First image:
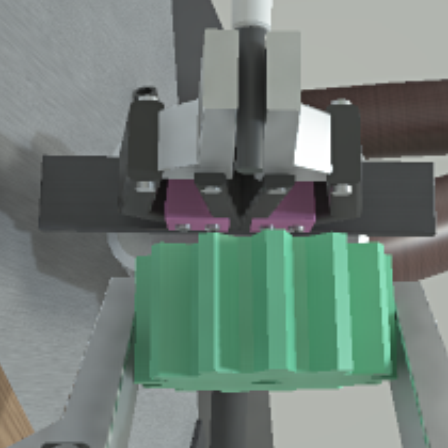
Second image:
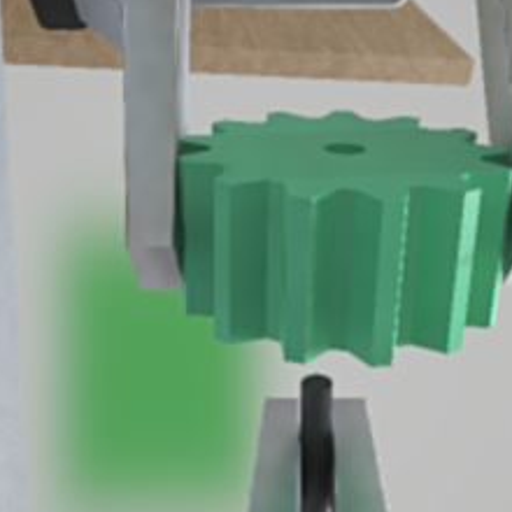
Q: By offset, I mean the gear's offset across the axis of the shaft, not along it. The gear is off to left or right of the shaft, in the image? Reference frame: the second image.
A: Right
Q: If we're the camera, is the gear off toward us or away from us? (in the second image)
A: toward us
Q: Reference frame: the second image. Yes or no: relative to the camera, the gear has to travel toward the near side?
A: No
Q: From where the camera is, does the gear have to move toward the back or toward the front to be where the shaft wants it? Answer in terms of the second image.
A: back
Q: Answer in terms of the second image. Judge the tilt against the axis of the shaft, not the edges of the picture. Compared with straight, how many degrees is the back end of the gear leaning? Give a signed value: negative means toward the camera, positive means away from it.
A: +4°
